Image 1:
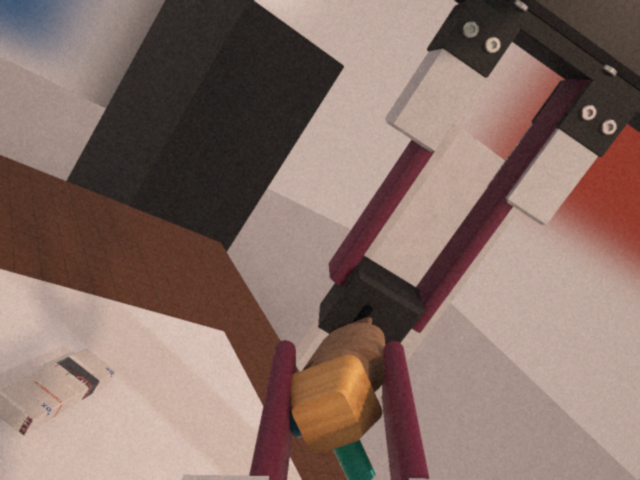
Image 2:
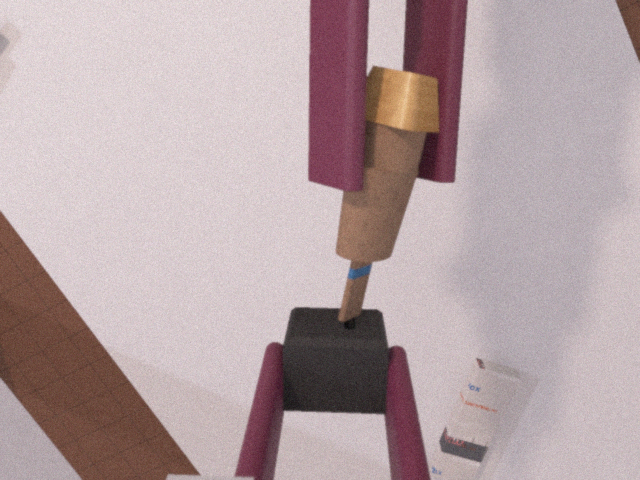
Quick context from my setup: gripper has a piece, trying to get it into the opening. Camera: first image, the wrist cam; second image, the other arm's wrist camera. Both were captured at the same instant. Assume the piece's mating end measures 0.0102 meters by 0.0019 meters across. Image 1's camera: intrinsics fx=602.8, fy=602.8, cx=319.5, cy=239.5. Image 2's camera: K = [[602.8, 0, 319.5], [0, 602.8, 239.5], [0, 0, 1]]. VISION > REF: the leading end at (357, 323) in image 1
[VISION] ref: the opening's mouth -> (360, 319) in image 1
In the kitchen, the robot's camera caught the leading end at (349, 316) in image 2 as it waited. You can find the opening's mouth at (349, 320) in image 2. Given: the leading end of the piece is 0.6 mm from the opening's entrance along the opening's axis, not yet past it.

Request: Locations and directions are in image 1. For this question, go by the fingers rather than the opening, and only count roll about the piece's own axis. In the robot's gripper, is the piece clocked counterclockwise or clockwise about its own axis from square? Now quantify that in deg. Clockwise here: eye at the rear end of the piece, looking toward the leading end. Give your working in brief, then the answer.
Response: Across its leading end, its midline runs from (344, 328) to (371, 318)
Square in the fingers, that would run from (343, 322) to (372, 324)
So it's rolled about 25° counterclockwise
Answer: counterclockwise, 25 degrees
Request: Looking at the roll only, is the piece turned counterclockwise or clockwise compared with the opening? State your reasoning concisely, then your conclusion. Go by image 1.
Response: Across its leading end, its midline runs from (344, 328) to (371, 318)
Matched to the opening, that would run from (349, 334) to (365, 312)
So it's rolled about 32° clockwise
Answer: clockwise
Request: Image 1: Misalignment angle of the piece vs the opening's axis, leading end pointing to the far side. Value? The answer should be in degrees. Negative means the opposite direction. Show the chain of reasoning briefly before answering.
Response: Leading end at (357, 323)
50 mm back along its center line: (336, 392)
If it were straight, that would be at (363, 415)
The difference has a component of 22.2 px to the near side
At about 3.42 px/mm, that's 22.2 / 3.42 = 6.5 mm
Its rear end leans asin(6.5 / 50) = 7° that way, so its leading end points to the far side
Answer: 7
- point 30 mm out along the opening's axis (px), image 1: (363, 367)
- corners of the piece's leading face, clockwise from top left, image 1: (343, 326), (369, 316), (372, 321), (345, 331)
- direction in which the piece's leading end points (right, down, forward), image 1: [0.17, -0.21, 0.96]
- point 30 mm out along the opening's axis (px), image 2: (352, 211)
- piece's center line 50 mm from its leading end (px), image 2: (391, 133)
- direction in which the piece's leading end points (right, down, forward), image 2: [-0.19, 0.94, 0.28]
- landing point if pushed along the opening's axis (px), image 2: (349, 318)
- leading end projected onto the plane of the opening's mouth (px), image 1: (357, 322)
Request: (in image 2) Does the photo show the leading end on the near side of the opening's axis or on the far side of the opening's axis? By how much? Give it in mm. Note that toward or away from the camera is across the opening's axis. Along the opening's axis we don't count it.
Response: far side, 1.6 mm
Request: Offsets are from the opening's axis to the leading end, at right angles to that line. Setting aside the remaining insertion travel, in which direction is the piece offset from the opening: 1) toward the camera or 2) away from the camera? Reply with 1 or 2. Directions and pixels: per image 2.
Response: 2
